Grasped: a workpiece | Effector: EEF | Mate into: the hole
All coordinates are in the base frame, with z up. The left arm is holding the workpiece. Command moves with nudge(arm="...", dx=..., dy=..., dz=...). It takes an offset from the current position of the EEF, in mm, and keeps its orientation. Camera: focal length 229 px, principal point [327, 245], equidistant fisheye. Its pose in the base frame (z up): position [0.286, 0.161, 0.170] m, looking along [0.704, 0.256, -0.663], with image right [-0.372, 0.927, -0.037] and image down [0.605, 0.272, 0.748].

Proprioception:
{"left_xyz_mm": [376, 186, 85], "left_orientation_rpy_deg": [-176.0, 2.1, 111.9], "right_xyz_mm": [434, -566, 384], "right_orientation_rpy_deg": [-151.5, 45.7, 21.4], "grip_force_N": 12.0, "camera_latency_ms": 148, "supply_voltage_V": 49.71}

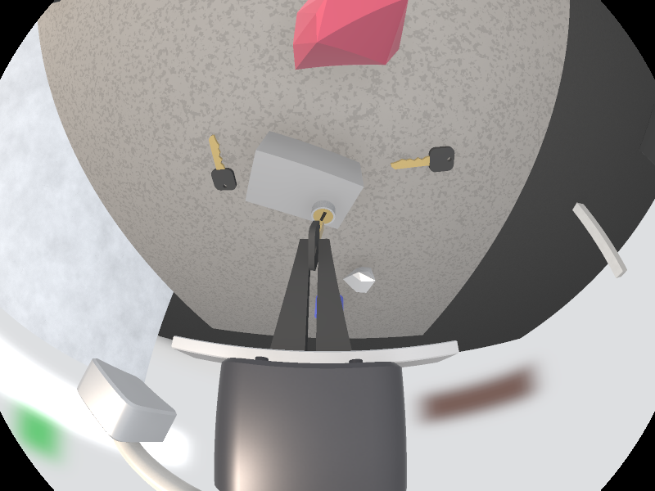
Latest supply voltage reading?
49.71 V

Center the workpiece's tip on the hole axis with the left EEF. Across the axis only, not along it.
nudge(arm="left", dx=0, dy=0, dz=0)

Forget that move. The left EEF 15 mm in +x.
nudge(arm="left", dx=15, dy=0, dz=0)
